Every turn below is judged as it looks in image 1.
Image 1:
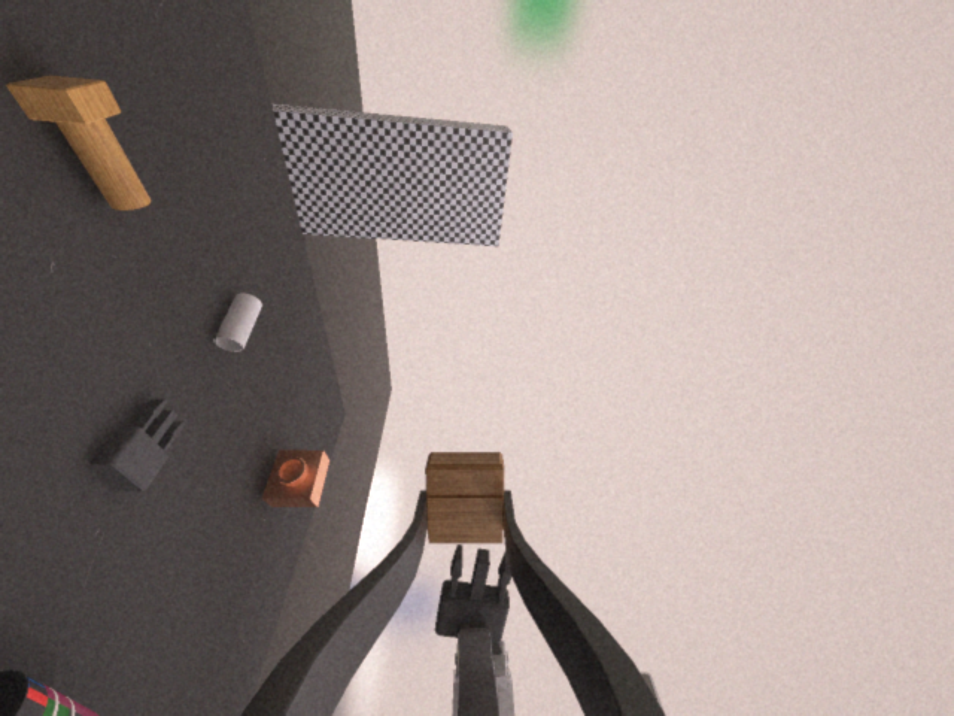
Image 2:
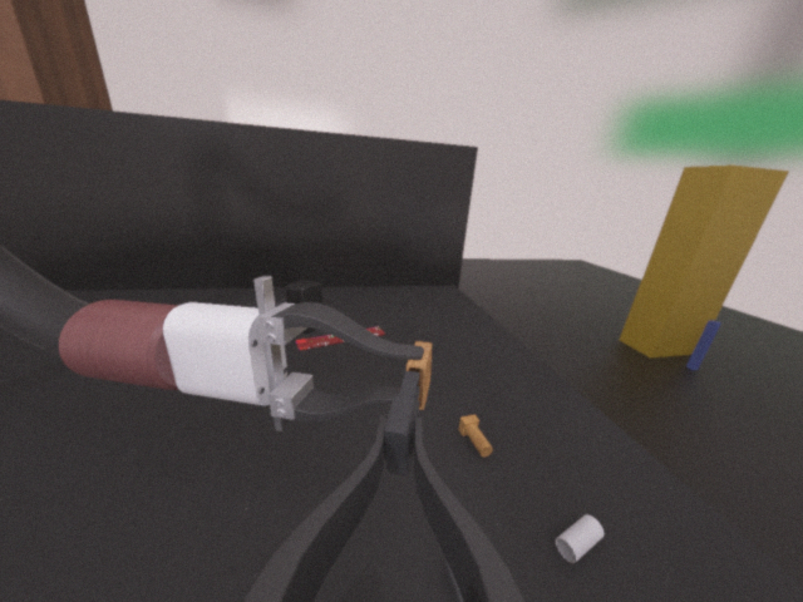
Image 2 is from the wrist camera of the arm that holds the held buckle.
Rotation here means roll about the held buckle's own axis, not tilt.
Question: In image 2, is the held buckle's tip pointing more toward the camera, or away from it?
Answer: Away

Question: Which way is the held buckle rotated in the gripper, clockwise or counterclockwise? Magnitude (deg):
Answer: Clockwise, 1.8 degrees
